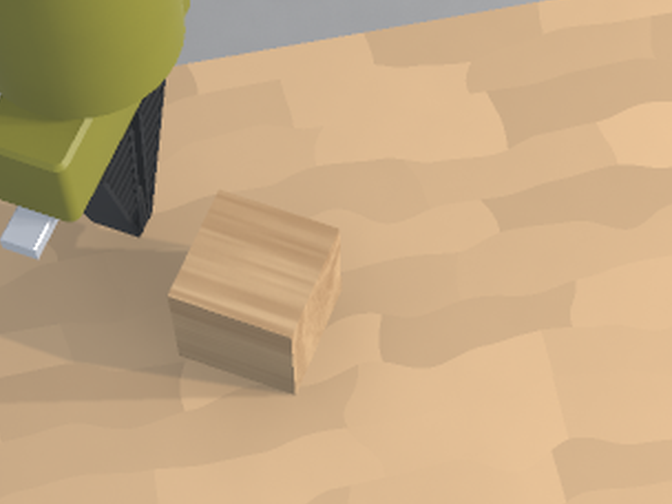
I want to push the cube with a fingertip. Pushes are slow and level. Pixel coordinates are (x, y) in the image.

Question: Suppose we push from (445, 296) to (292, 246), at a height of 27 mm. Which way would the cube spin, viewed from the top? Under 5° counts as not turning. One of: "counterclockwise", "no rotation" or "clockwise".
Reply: counterclockwise
